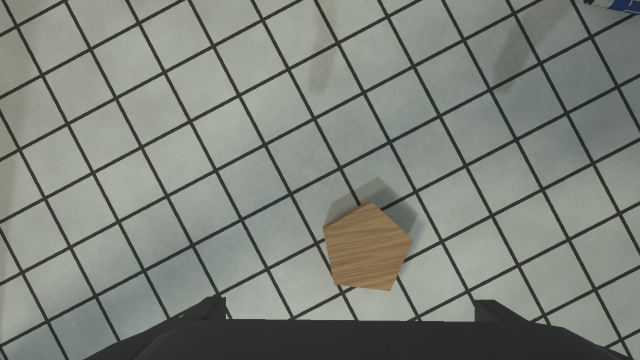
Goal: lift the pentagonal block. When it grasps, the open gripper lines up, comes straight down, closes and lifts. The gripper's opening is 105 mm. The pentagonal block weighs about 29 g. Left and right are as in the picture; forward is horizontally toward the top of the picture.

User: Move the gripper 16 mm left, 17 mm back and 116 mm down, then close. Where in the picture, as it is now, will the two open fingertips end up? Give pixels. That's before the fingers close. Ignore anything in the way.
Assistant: (246, 280) and (389, 281)

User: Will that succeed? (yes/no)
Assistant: no
